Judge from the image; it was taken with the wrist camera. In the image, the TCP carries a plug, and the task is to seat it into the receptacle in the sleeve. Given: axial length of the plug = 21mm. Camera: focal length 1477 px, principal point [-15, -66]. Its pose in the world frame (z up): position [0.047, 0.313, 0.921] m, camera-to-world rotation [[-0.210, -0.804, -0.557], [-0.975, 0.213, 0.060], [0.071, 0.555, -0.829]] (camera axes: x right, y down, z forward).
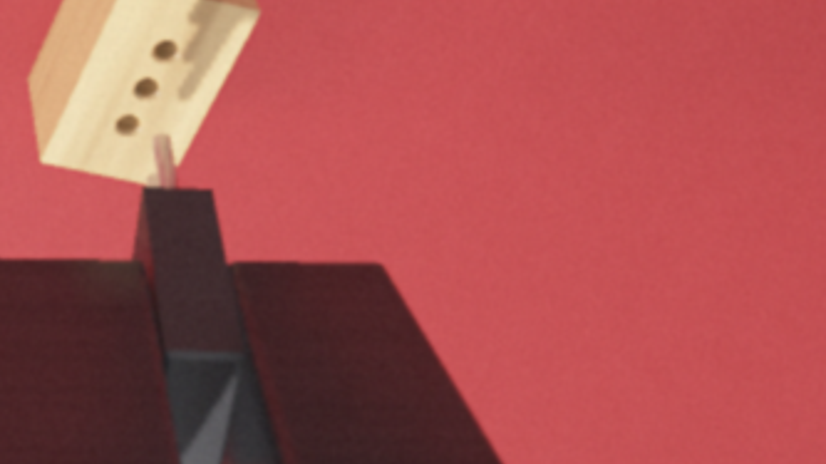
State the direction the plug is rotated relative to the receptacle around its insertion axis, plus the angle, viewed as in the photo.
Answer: counterclockwise, 16°

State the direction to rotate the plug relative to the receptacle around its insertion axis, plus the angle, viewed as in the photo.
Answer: clockwise, 16°

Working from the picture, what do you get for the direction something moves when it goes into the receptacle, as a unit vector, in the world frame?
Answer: [0.00, 0.00, -1.00]

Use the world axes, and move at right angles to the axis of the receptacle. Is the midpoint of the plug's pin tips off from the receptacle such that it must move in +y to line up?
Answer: no

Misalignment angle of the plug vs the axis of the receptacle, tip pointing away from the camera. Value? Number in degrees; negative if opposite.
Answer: 2

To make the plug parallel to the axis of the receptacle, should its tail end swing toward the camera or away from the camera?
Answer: away

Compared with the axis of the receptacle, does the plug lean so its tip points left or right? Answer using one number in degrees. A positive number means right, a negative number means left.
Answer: 3

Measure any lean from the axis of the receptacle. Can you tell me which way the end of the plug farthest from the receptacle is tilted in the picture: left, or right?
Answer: Left

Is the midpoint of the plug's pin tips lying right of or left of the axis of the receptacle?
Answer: left

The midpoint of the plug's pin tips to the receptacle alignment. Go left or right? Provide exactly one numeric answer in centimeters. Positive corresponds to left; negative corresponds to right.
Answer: -0.1

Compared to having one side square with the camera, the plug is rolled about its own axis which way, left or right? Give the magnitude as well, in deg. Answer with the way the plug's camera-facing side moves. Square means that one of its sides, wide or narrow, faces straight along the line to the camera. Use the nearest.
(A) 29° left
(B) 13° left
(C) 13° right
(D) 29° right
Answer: C

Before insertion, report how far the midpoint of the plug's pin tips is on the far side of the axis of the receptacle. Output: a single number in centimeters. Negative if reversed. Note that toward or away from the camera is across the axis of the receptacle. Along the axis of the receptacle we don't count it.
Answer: 0.3

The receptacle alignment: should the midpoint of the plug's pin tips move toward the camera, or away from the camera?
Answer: toward

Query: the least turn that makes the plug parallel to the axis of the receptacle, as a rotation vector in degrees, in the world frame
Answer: [3, -2, 0]

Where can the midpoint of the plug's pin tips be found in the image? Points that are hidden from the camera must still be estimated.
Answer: [155, 179]

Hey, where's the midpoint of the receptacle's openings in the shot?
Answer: [147, 89]

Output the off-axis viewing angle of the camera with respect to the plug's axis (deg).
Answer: 42°

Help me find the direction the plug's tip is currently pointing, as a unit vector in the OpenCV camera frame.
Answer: [0.00, -0.54, 0.84]

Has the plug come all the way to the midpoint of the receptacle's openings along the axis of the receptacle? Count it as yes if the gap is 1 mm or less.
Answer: no

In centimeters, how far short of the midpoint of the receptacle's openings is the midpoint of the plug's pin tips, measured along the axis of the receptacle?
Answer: 0.5 cm

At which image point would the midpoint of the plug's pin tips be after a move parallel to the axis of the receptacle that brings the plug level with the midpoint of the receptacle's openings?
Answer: [142, 127]
